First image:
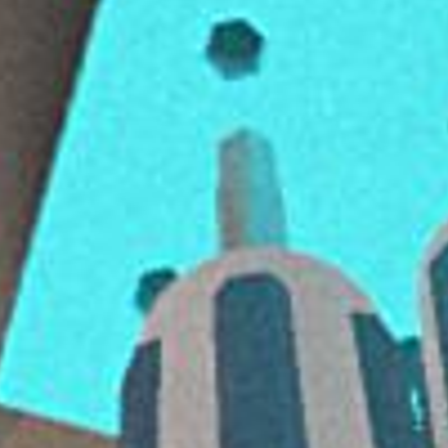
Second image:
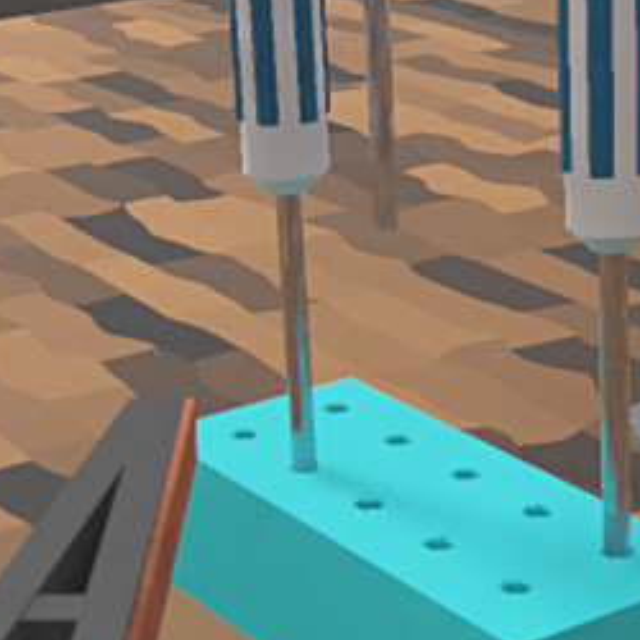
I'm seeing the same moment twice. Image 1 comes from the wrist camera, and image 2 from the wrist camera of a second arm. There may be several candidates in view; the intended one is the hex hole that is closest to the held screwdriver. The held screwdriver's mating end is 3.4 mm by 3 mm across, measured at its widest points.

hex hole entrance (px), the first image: [235, 46]
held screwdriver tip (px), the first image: [245, 157]
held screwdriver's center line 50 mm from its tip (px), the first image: [266, 396]
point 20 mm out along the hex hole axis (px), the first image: [232, 116]
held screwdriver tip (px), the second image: [386, 228]
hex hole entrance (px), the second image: [399, 439]
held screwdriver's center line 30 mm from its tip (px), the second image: [376, 11]
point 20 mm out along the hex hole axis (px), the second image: [392, 305]
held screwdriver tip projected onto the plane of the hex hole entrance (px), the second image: [396, 441]
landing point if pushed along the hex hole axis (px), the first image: [248, 43]

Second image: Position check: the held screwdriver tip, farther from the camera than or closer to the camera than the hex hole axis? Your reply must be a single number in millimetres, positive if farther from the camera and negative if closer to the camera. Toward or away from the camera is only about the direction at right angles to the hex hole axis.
-1

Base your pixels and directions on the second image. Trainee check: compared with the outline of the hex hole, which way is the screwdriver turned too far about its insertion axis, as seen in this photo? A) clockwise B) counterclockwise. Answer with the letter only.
B

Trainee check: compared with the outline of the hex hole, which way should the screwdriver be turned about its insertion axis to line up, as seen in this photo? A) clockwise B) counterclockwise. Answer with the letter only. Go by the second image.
A

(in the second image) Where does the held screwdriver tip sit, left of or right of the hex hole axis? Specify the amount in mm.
0 mm
